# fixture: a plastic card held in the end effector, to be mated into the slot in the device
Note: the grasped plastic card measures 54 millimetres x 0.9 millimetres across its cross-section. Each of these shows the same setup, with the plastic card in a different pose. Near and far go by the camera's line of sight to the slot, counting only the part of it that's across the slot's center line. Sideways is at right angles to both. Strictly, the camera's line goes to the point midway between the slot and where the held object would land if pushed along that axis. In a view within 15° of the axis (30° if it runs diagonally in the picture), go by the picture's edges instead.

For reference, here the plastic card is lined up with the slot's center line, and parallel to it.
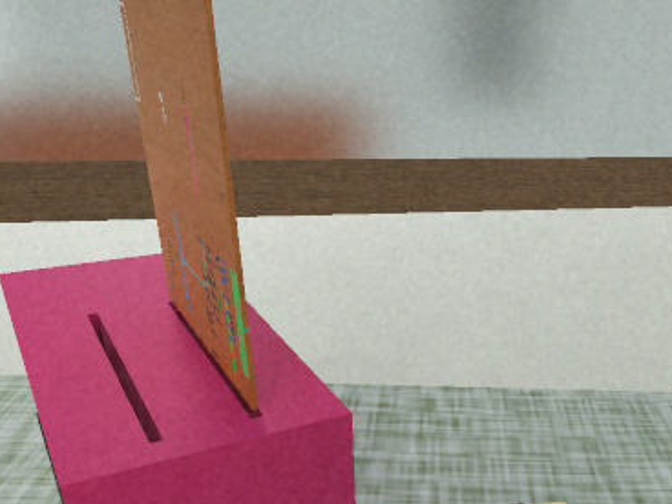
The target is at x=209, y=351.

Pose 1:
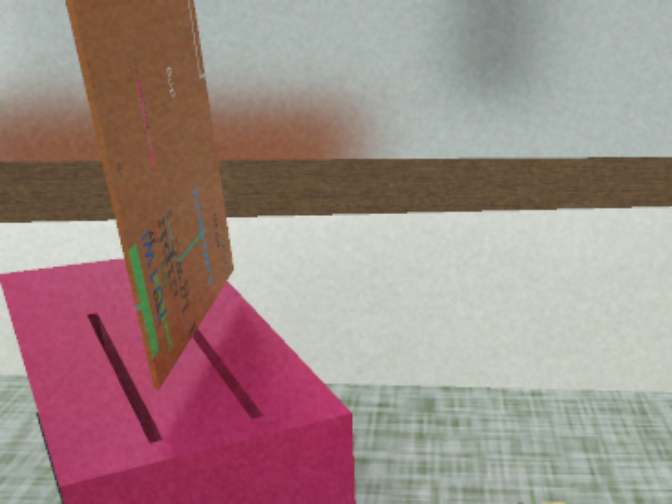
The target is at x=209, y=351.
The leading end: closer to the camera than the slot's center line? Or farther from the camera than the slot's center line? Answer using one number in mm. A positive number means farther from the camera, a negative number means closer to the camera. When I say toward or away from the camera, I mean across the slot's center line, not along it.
5.2
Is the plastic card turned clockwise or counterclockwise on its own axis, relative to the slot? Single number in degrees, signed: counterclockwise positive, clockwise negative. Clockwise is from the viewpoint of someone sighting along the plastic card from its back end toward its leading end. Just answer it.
-30

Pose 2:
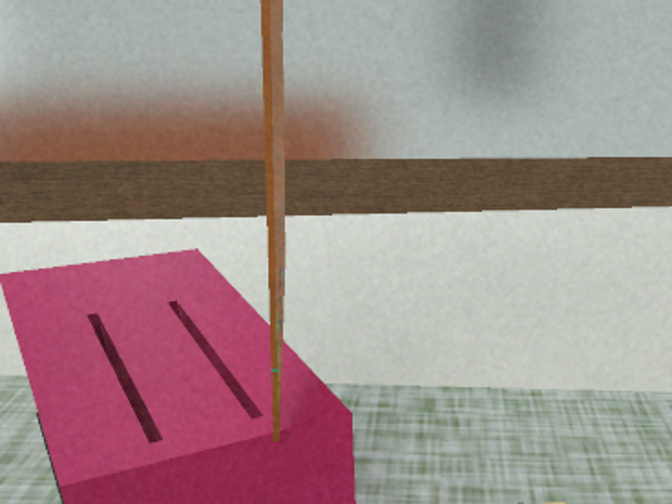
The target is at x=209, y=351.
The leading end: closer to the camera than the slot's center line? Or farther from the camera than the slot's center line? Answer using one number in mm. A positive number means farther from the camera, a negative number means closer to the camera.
-9.7
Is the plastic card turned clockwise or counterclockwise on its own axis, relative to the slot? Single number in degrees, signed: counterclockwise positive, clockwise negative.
-22

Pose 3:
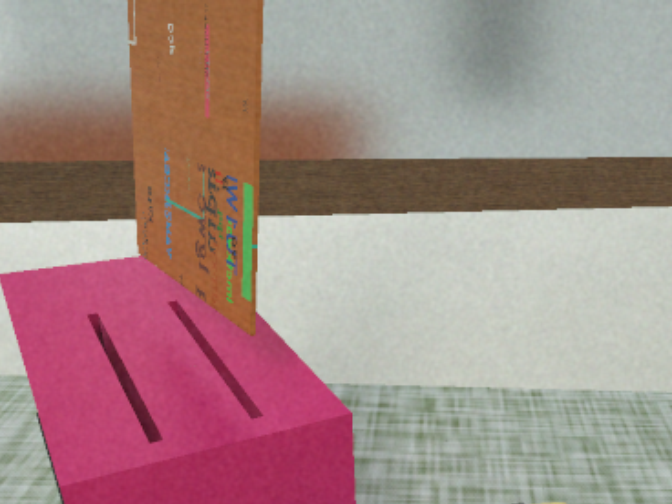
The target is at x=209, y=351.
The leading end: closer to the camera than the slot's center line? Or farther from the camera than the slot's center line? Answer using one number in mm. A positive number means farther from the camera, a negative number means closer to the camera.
3.4
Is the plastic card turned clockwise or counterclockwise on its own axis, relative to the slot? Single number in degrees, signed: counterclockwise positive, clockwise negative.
6

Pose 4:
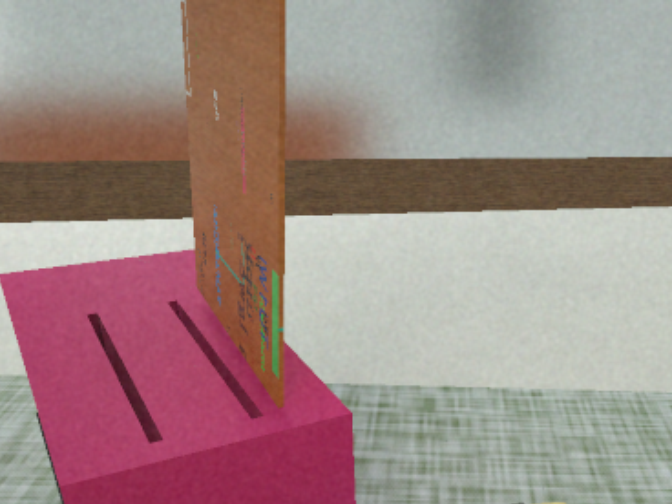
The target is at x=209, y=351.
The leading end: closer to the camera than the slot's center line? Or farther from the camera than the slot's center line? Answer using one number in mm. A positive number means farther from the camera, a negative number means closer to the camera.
1.4
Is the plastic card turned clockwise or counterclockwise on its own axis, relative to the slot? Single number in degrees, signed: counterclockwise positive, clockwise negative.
-2

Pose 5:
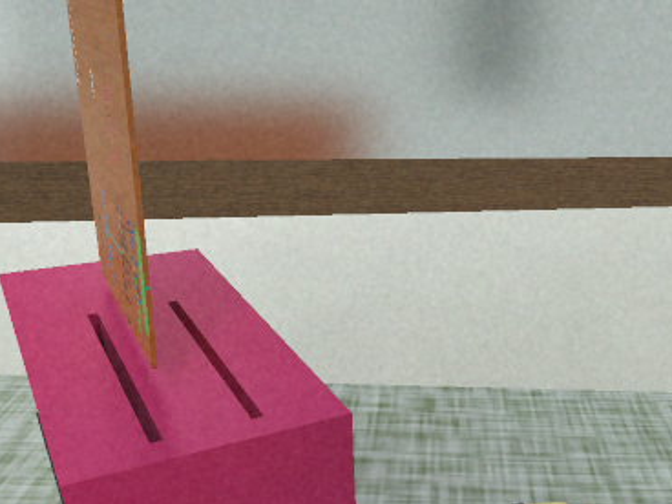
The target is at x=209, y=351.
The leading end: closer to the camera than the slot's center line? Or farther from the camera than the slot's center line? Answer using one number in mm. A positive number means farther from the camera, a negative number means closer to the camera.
16.0
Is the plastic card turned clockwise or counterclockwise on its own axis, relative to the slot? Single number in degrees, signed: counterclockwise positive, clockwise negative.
-1

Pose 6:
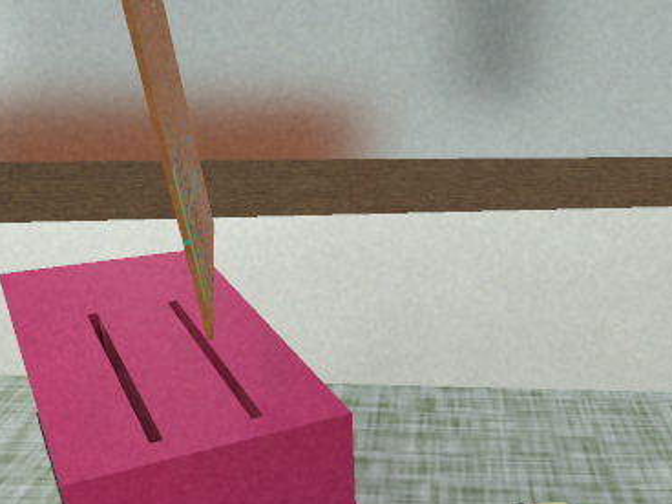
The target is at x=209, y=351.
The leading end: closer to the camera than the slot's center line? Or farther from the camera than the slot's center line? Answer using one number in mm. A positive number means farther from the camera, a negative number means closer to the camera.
-6.5
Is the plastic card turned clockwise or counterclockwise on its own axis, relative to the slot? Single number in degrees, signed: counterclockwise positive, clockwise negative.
-16

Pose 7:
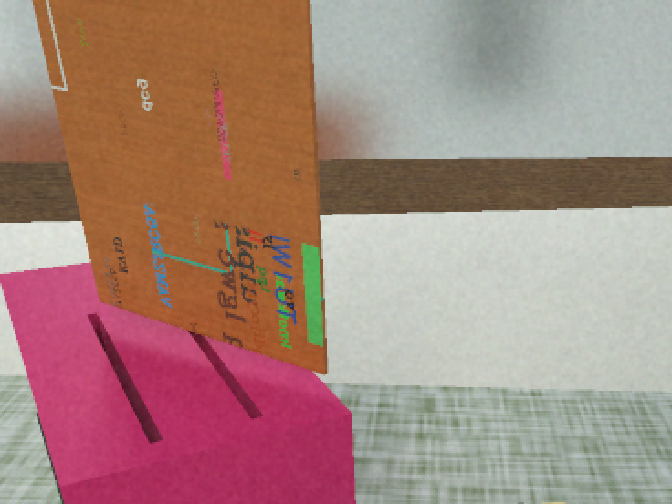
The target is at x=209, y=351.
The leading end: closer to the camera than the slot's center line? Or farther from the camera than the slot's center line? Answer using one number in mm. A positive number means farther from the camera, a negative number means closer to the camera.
0.0
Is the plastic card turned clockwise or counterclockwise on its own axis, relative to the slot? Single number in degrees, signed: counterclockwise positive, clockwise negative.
31
